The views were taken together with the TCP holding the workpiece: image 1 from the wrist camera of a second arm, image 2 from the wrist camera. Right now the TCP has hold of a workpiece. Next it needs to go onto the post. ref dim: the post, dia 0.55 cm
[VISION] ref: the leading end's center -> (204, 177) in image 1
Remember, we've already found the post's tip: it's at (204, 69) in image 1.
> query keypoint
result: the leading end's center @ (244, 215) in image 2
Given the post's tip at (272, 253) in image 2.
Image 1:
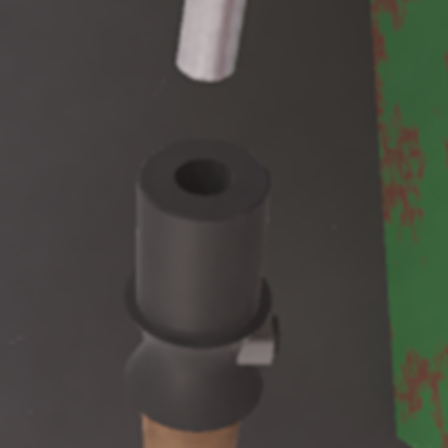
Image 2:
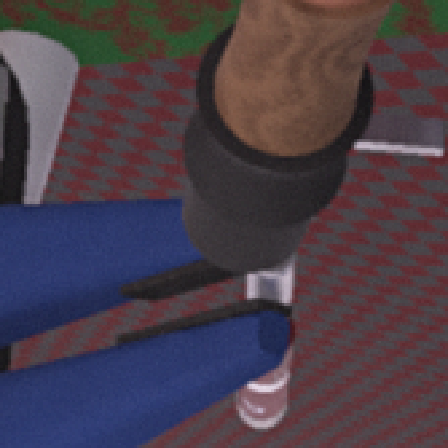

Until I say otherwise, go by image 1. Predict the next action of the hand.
Swing the workpiece's tail end 5° to the left and 7° toward the viewer, pivoting on its leading end. Shift the workpiece 2 mm to the left and 3 mm away from the viewer. Then slide it straight on.
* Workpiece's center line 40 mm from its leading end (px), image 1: (189, 438)
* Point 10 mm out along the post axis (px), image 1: (191, 157)
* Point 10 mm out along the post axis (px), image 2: (274, 228)
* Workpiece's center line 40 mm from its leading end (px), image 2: (303, 34)
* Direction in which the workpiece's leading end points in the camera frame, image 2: [-0.03, 0.34, 0.94]
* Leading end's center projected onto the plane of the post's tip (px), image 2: (244, 242)
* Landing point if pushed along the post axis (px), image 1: (218, 85)
